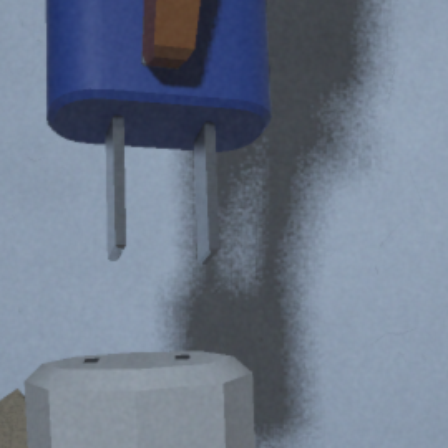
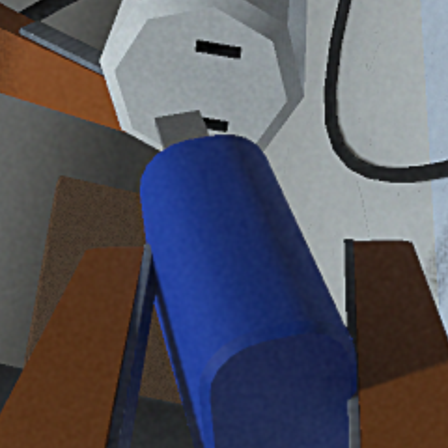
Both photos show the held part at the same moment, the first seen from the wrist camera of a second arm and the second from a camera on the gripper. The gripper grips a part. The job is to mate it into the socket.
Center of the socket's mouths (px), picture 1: (137, 358)
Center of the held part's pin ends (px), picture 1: (163, 256)
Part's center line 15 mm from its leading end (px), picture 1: (160, 152)
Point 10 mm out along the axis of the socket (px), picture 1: (133, 287)
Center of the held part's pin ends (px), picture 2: (180, 154)
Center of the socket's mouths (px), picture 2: (212, 87)
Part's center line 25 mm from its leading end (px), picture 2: (219, 262)
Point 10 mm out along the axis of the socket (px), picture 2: (206, 118)
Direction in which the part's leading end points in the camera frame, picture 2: [-0.28, -0.52, 0.81]
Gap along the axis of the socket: 14 mm
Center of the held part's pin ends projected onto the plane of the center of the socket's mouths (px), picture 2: (190, 108)
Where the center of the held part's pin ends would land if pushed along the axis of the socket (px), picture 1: (167, 359)

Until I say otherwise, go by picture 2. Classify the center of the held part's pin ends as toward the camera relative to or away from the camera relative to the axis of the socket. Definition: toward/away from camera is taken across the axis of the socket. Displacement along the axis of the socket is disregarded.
Away

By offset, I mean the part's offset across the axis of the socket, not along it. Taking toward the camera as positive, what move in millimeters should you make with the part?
4 mm

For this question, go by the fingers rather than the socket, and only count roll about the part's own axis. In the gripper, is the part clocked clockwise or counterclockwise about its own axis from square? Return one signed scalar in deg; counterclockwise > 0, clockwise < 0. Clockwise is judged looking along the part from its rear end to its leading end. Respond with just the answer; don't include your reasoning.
-1

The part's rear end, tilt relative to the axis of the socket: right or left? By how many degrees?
17° right

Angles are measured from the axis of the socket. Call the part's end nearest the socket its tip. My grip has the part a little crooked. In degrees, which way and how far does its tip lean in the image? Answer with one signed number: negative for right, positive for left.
17°

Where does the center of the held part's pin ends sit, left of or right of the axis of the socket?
Left

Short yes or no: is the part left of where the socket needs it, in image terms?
Yes

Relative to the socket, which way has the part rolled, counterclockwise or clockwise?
Counterclockwise

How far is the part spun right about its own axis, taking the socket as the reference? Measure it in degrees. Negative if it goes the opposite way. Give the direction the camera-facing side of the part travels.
-13

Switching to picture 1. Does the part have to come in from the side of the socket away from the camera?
No

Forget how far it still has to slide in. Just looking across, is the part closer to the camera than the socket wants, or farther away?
closer

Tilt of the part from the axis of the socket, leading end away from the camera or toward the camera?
Toward
